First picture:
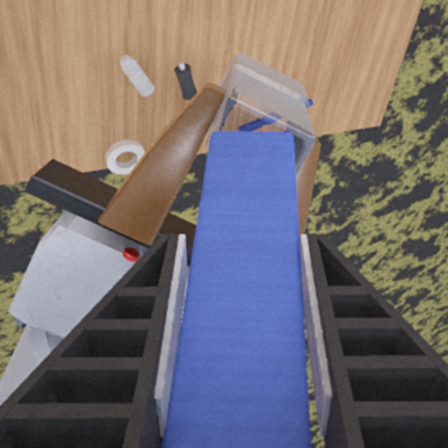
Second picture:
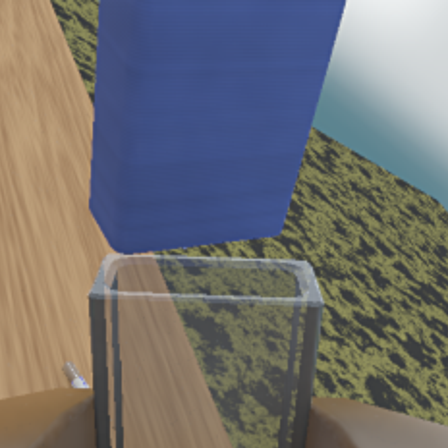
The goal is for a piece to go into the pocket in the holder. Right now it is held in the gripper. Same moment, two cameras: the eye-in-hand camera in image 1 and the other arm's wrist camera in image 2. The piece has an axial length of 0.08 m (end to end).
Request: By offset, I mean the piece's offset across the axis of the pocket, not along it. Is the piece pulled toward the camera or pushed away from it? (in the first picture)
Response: pulled
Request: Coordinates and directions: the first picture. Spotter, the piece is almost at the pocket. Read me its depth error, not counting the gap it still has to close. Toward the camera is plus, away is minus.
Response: +1.1 mm
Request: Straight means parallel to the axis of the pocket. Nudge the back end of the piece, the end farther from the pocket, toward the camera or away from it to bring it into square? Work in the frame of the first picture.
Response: Toward the camera
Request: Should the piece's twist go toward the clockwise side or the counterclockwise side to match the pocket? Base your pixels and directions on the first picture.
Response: clockwise
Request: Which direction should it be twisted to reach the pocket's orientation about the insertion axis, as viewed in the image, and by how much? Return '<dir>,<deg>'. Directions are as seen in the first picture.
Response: clockwise,27
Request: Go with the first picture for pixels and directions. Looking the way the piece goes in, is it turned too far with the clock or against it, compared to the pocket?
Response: Against it
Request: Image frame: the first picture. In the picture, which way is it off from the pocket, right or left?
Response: left
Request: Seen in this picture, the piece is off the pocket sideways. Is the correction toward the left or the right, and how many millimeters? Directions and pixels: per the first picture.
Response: Toward the right, 2.1 mm
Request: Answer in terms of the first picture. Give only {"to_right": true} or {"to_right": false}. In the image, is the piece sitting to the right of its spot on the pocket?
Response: {"to_right": false}
